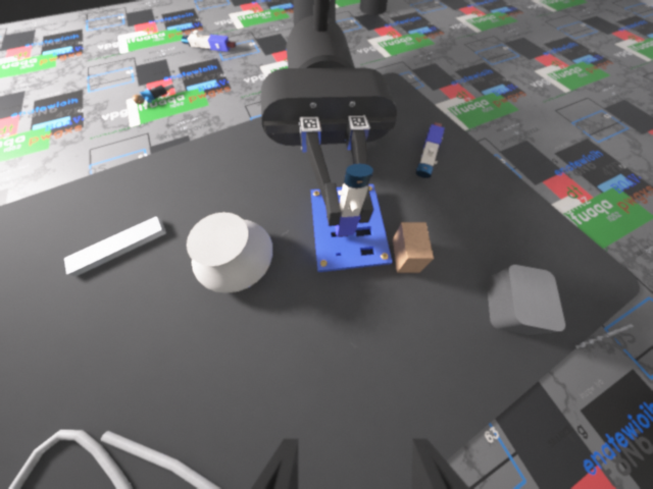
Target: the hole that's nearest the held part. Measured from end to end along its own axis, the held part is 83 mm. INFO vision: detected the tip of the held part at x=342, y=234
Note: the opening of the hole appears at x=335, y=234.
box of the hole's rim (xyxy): [330, 231, 341, 237]
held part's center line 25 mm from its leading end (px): x=346, y=220
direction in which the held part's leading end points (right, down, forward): [-0.10, 0.48, 0.87]
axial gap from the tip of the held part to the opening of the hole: 3 mm
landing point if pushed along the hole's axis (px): x=342, y=236
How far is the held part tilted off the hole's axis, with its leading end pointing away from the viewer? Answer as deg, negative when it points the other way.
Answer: -1.4
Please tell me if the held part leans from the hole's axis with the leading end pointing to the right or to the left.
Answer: left
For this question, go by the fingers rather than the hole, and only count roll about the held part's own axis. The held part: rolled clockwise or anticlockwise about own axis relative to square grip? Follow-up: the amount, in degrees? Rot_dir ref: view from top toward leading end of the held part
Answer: Unclear from this view: probably between 6.0° clockwise and 22.0° anticlockwise. A closer look or another angle would help.
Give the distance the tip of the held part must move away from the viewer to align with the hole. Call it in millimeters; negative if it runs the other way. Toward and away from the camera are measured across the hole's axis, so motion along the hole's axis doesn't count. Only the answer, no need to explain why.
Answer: 1
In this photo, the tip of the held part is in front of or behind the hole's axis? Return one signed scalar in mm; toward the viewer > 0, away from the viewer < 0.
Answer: 1
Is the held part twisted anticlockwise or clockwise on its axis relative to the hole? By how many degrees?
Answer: Can't tell exactly from this view: somewhere between 6.0° clockwise and 22.0° anticlockwise. A closer look or another angle would help.
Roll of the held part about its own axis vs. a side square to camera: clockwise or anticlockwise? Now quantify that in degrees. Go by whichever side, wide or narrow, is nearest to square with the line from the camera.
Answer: Unclear from this view: probably between 10.0° anticlockwise and 38.0° anticlockwise. I'd look again from closer, or from another side.
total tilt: 5.5°
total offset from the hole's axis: 6 mm
